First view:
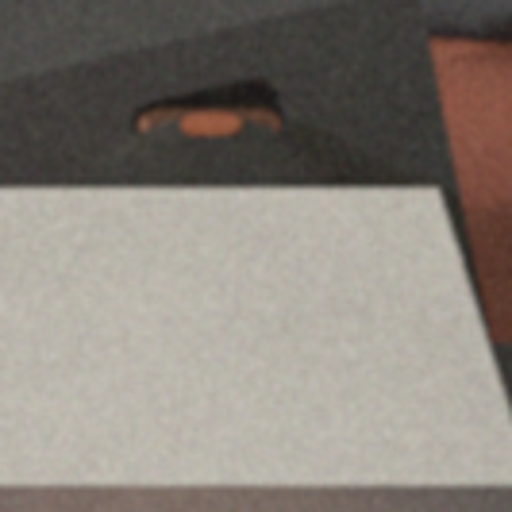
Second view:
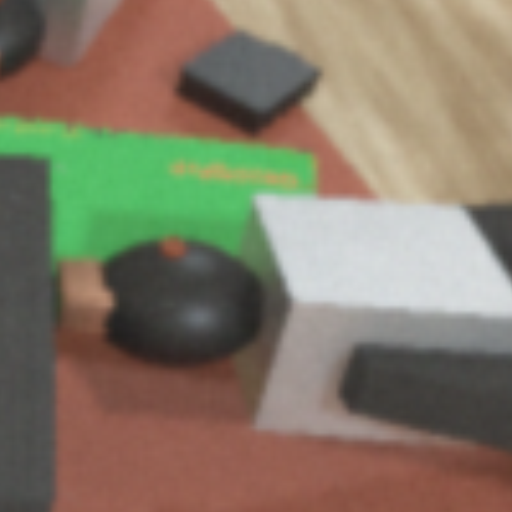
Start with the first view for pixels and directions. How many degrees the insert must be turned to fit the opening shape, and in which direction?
14.4° counterclockwise
